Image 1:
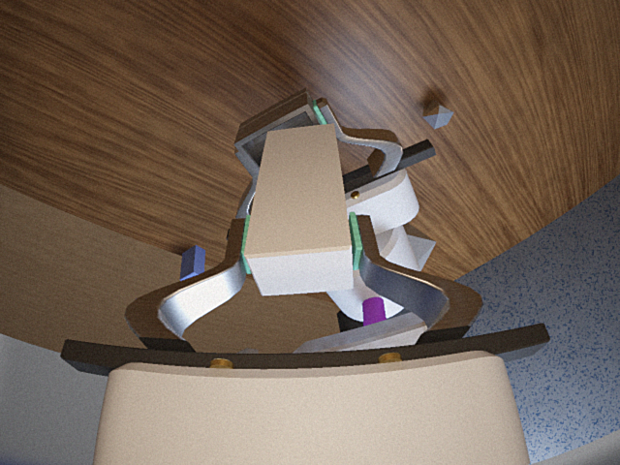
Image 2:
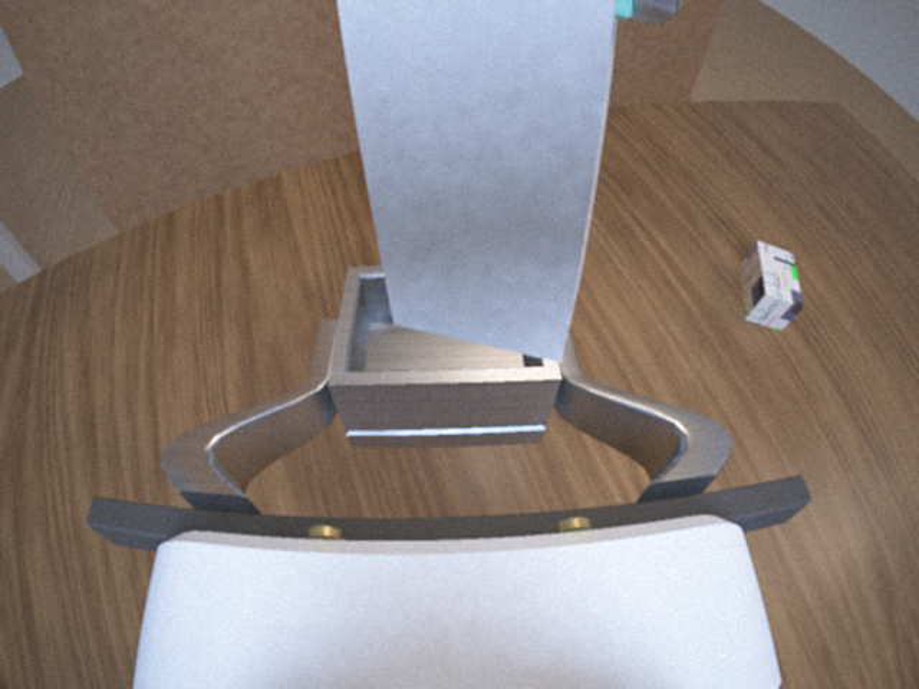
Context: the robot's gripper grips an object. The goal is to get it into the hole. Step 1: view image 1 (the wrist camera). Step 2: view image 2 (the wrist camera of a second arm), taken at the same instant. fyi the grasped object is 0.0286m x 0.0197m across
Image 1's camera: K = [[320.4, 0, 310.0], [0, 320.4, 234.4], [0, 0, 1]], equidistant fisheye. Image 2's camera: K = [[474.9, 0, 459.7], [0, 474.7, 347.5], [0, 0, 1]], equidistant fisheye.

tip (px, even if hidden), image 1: (303, 145)
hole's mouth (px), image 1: (286, 149)
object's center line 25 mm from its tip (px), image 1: (303, 178)
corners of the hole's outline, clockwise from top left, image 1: (242, 146), (305, 112), (329, 153), (270, 181)
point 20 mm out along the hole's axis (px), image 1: (285, 173)
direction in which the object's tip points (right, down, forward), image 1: [-0.01, -0.72, 0.69]
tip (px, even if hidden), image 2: (491, 304)
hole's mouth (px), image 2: (442, 316)
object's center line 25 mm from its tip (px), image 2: (492, 181)
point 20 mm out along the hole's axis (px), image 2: (440, 226)
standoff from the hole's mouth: 3 mm
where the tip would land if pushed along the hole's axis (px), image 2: (490, 317)
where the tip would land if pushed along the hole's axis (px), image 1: (303, 142)
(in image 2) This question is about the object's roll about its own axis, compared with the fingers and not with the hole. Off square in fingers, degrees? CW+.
-7.1°
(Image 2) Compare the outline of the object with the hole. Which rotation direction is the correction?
Counterclockwise
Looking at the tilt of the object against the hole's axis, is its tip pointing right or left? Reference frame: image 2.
right
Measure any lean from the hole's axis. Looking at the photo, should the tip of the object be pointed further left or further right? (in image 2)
It should be pointed further left.
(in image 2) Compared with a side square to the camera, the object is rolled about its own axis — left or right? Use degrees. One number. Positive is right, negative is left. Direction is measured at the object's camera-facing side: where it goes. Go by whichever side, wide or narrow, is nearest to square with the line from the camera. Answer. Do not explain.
-15.4
